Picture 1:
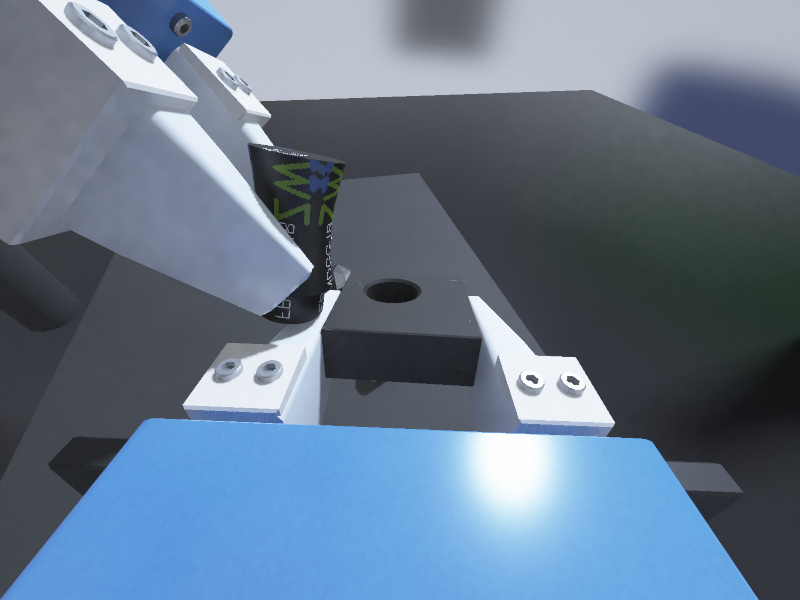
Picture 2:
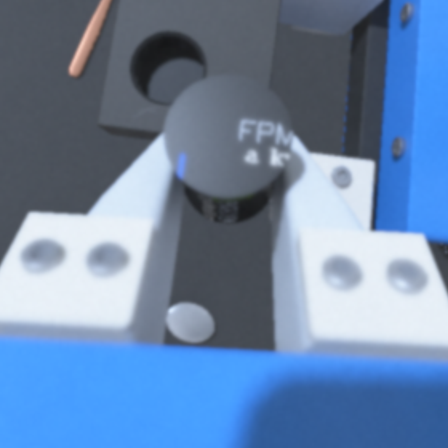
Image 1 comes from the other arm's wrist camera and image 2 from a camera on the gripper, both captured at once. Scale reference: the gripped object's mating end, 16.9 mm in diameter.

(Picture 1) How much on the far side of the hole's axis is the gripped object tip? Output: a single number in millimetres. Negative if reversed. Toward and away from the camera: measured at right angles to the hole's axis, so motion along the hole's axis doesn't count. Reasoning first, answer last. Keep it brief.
Picture 1: leading end at (290,308), hole at (392,289)
Picture 2: leading end at (229,184), hole at (168,67)
Let g be the gap along the axis, d the offset away from picture 1's camera, and s the offset to the right in picture 1
s ≈ -29.9 mm
In picture 1 it looks -5.9 mm out along the axis: 0.91 g + 0.42 d + 0.07 s = -5.9
In picture 2 it looks 2.7 mm across the axis (right is positive): -0.95 d + 0.3 s = 2.7
Solving: g = 1.5 mm, d = -12.3 mm
=> -12.3
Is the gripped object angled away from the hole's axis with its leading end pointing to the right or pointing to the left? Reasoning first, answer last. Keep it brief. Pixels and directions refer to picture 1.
Leading end at (290,308)
30 mm back along its center line: (296,195)
If it were straight, that would be at (275,193)
The difference has a component of 21.6 px to the right
At about 4.55 px/mm, that's 21.6 / 4.55 = 4.7 mm
Its tail end leans asin(4.7 / 30) = 9° that way, so its leading end points to the left
=> Left
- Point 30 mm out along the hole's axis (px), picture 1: (395,194)
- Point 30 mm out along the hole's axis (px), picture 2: (149,21)
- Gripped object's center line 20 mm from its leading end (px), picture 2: (228,163)
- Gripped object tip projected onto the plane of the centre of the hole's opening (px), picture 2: (229,185)
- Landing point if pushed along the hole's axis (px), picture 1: (291,313)
